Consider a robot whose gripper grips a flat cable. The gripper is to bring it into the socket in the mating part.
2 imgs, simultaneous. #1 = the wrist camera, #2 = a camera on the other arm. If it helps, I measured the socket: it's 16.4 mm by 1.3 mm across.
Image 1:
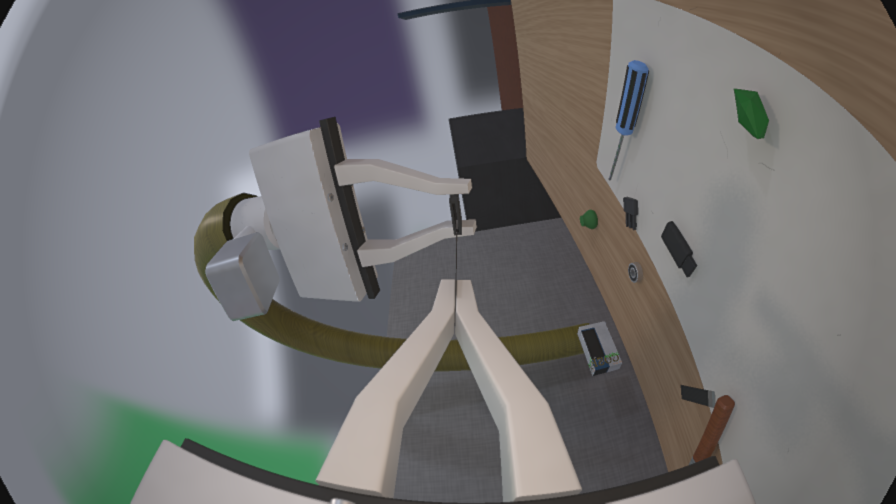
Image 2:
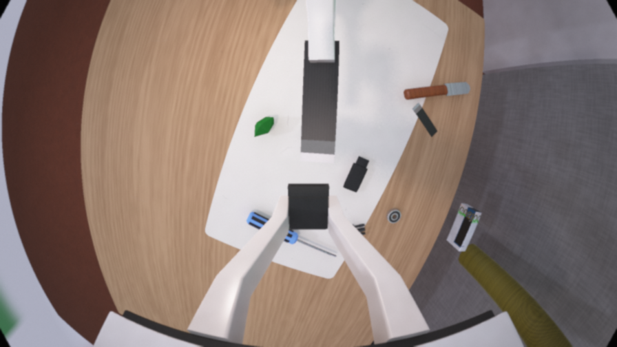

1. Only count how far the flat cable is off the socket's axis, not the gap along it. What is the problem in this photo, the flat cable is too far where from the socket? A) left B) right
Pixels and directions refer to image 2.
B
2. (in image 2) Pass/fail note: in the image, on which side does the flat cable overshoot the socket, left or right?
Right
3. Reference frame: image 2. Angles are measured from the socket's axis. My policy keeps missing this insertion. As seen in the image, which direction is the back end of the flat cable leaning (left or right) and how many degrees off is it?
Right, 2 degrees
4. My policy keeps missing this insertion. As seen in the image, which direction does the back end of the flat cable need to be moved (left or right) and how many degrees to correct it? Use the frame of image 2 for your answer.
Left, 2 degrees
